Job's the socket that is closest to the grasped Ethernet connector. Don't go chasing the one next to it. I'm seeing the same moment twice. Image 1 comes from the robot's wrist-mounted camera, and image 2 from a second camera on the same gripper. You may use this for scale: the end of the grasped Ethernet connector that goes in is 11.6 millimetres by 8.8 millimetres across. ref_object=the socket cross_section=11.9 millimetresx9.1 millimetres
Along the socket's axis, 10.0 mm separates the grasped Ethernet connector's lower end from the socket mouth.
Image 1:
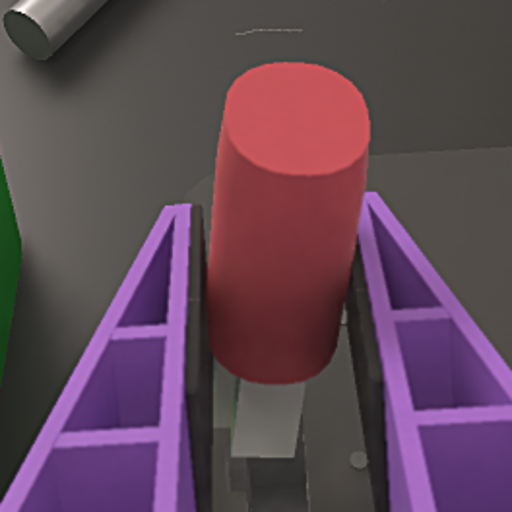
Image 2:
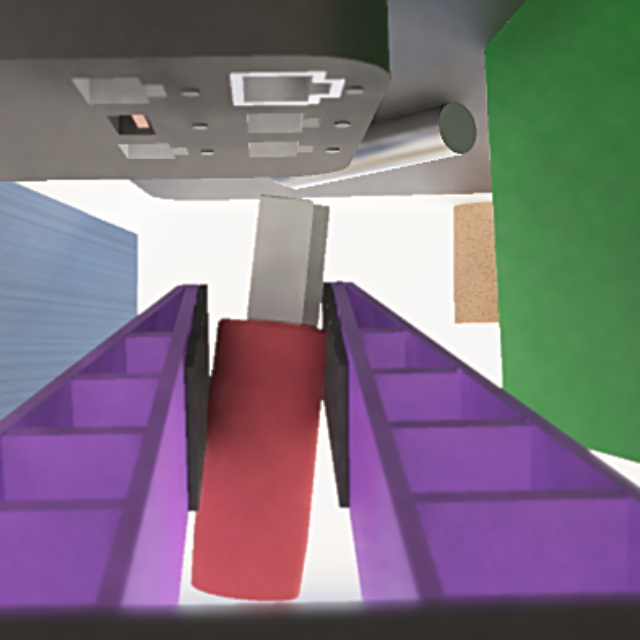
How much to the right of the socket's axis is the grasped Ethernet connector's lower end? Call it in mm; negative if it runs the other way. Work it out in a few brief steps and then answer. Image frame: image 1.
Tip at x=259, y=407, socket at x=275, y=466
Gap along the axis ≈ 10.0 mm
Pushed straight in, it lands at x=264, y=456
Its miss has a component of 10.5 px to the left
Scale that way ≈ 8.78 px/mm
Offset = 10.5 / 8.78 = 1.2 mm
Answer: -1.2
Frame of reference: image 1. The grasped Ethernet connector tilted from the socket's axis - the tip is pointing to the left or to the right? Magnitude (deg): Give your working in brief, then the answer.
Tip at x=259, y=407
30 mm back along its center line: x=282, y=231
If it were straight, that would be at x=243, y=232
The difference has a component of 38.6 px to the right
At about 10.35 px/mm, that's 38.6 / 10.35 = 3.7 mm
Its back end leans asin(3.7 / 30) = 7° that way, so its tip points to the left
Answer: left, 7°
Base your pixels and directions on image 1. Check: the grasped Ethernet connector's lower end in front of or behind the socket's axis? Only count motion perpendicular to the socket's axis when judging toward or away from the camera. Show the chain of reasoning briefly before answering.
Image 1: tip at x=259, y=407, socket at x=275, y=466
Image 2: tip at x=286, y=203, socket at x=274, y=123
Let g be the gap along the axis, d the offset away from image 1's camera, and s the offset to the right in image 1
s ≈ -1.2 mm
In image 1 it looks 5.9 mm out along the axis: 0.49 g + 0.87 d + 0.01 s = 5.9
In image 2 it looks 10.0 mm out along the axis: 0.98 g + 0.2 d = 10.0
Solving: g = 10.0 mm, d = 1.2 mm
Answer: behind
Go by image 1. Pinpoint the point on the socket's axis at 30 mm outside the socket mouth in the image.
x=262, y=305
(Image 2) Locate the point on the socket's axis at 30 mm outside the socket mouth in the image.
x=279, y=365
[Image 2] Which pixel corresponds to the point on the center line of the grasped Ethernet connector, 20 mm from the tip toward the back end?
x=268, y=364
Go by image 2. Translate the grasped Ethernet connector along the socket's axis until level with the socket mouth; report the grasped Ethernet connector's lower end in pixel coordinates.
x=284, y=125
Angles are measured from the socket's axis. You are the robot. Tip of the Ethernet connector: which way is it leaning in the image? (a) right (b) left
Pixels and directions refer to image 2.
a
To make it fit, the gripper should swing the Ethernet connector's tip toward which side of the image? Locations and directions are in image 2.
Left
